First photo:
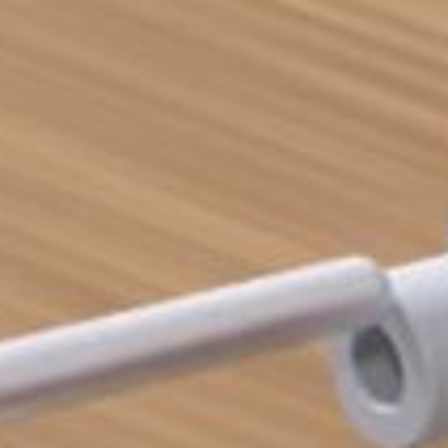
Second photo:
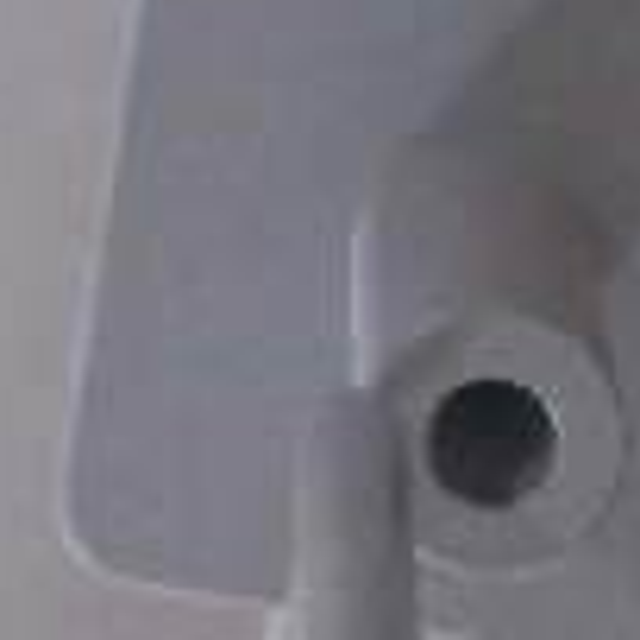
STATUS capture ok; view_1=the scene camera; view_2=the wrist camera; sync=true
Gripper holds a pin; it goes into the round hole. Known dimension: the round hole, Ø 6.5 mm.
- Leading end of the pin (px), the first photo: (385, 286)
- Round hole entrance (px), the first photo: (376, 367)
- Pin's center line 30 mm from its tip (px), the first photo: (27, 377)
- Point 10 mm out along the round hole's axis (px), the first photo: (264, 397)
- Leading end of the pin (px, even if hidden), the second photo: (351, 424)
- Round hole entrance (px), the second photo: (493, 443)
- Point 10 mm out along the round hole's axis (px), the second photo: (506, 542)
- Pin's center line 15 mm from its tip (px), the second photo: (355, 575)
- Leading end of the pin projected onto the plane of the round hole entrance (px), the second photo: (351, 422)
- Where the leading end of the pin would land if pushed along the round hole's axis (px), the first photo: (387, 285)
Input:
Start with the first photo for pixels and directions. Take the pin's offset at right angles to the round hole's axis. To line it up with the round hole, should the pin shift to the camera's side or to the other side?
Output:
the other side
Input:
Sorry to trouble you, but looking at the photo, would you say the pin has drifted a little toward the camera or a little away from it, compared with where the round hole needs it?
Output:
toward
